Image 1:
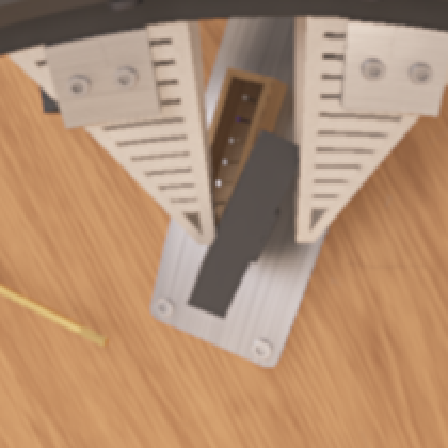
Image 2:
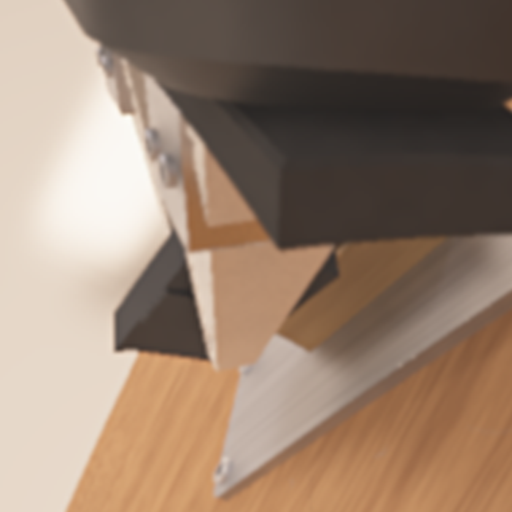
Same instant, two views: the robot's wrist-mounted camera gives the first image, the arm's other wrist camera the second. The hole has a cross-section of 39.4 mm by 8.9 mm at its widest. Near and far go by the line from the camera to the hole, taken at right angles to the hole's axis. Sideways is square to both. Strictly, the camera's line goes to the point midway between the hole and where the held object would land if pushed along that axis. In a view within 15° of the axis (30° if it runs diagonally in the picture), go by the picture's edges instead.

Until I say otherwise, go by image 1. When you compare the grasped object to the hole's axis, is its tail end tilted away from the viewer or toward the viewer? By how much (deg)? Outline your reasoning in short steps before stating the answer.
Leading end at x=244, y=205
20 mm back along its center line: x=243, y=223
If it were straight, that would be at x=211, y=212
The difference has a component of 28.8 px toward the viewer
At about 4.39 px/mm, that's 28.8 / 4.39 = 6.6 mm
Its tail end leans asin(6.6 / 20) = 19° that way, so its leading end points away from the viewer
Final answer: Toward, 19 degrees

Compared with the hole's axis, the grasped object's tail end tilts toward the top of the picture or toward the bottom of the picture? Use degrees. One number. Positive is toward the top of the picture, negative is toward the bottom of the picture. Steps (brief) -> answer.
Leading end at x=244, y=205
20 mm back along its center line: x=243, y=223
If it were straight, that would be at x=211, y=212
The difference has a component of 12.2 px toward the bottom of the picture
At about 4.59 px/mm, that's 12.2 / 4.59 = 2.7 mm
Its tail end leans asin(2.7 / 20) = 8° that way, so its leading end points toward the top of the picture
Final answer: -8

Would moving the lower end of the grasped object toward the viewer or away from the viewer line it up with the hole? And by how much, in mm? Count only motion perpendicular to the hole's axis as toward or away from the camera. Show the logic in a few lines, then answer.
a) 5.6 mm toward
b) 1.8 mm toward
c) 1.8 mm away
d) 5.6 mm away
Image 1: leading end at x=244, y=205, hole at x=226, y=151
Image 2: leading end at x=276, y=306, hole at x=329, y=246
Let g be the gap along the axis, d the offset away from image 1's camera, and s the offset downward in image 1
s ≈ 14.4 mm
In image 1 it looks -5.7 mm out along the axis: 0.38 g + 0.91 d - 0.13 s = -5.7
In image 2 it looks 2.6 mm out along the axis: 0.95 g + 0.29 d + 0.08 s = 2.6
Solving: g = 3.2 mm, d = -5.6 mm
Final answer: d

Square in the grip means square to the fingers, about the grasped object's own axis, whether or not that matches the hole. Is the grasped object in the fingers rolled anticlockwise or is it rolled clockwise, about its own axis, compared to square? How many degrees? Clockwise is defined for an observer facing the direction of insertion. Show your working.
Across its leading end, its midline runs from x=228, y=199 to x=260, y=212
Square in the fingers, that would run from x=227, y=206 to x=261, y=205
So it's rolled about 26° clockwise
Final answer: Clockwise, 26 degrees

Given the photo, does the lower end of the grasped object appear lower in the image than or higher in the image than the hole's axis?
Lower

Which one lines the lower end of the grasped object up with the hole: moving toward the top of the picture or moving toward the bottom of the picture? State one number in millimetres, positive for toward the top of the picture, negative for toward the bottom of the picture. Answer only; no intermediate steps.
14.4

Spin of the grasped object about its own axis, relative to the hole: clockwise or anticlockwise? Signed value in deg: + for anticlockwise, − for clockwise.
-7

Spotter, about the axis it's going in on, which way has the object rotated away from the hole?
Clockwise

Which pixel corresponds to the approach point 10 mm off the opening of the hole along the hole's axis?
x=209, y=150

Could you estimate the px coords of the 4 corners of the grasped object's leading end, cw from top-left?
x=260, y=128, x=293, y=143, x=229, y=278, x=199, y=266

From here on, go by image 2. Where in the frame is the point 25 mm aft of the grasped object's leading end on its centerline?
x=152, y=281

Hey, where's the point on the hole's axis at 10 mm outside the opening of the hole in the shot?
x=285, y=219

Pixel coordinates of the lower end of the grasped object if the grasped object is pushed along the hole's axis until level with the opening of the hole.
x=290, y=313

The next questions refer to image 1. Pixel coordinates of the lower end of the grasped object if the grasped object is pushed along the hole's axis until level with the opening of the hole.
x=248, y=204

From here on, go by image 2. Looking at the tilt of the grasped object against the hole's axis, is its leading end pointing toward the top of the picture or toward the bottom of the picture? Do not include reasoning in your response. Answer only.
Up

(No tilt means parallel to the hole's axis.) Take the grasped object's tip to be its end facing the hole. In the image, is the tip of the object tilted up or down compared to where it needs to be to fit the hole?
up
